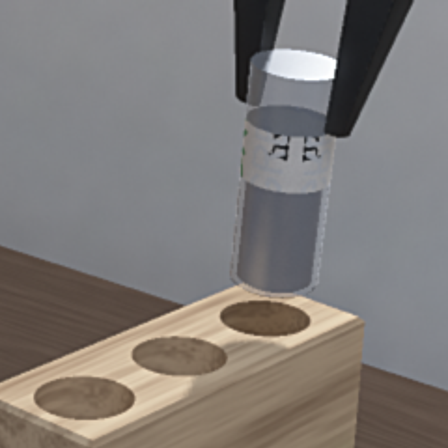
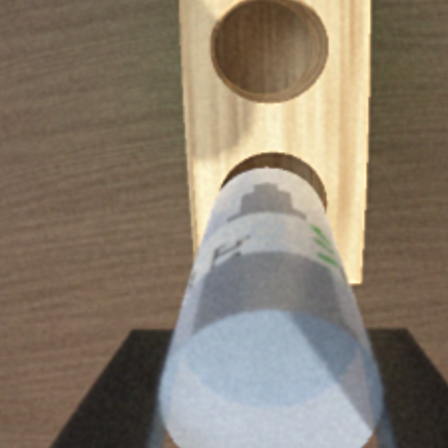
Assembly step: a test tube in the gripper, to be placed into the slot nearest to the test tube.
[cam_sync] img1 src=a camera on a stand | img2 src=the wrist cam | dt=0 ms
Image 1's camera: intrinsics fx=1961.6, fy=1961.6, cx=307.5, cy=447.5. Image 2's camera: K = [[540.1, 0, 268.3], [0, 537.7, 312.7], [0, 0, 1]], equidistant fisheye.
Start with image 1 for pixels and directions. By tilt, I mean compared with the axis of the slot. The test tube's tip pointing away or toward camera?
away
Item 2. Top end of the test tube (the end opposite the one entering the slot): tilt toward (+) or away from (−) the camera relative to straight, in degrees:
2°
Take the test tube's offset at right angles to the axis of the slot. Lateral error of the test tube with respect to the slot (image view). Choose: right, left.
Right
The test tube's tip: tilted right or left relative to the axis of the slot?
Left
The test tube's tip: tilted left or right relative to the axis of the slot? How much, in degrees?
Left, 3°
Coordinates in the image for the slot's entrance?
(265, 318)
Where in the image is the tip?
(273, 281)
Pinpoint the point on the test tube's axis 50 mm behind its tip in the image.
(290, 132)
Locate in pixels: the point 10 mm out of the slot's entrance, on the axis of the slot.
(266, 289)
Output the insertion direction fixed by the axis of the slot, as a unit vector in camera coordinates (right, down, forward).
[-0.07, 0.89, 0.45]
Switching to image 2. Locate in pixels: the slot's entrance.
(272, 205)
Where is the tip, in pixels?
(267, 223)
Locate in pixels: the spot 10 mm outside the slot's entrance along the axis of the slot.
(275, 217)
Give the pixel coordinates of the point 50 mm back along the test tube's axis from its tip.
(269, 324)
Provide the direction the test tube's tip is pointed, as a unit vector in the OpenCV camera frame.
[-0.01, -0.48, 0.88]
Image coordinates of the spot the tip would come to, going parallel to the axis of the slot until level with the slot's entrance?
(264, 207)
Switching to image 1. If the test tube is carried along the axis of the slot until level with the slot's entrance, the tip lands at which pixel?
(271, 319)
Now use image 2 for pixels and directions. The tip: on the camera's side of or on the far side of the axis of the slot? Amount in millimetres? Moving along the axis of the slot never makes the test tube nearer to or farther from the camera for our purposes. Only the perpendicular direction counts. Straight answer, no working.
0.0 mm
